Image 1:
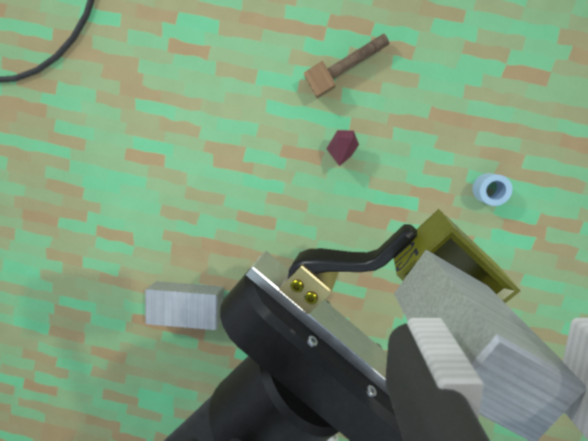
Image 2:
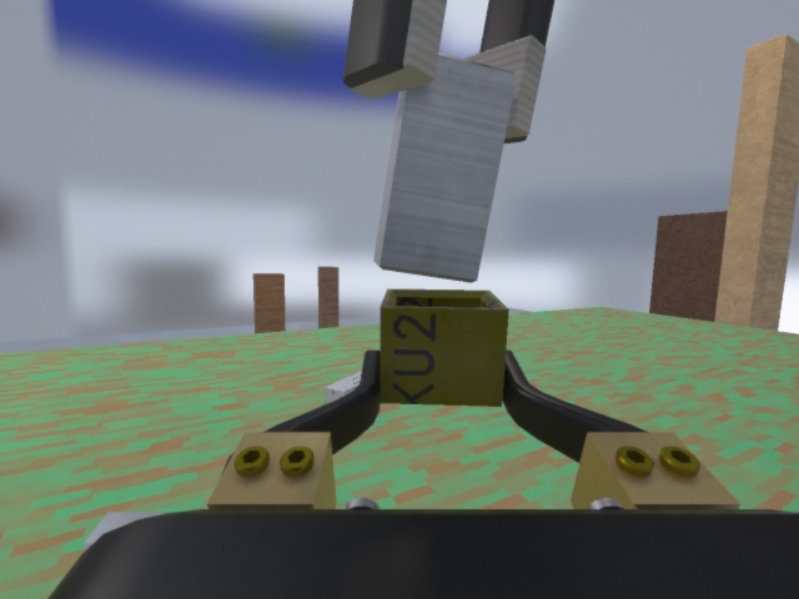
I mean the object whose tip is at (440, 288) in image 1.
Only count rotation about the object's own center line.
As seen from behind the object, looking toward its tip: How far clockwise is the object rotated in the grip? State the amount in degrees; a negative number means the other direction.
+31

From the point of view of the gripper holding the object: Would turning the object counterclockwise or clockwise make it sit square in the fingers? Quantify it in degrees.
31 degrees counterclockwise

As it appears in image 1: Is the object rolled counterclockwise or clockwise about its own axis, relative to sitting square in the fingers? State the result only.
clockwise

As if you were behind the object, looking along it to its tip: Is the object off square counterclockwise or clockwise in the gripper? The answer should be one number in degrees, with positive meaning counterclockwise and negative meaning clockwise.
-31
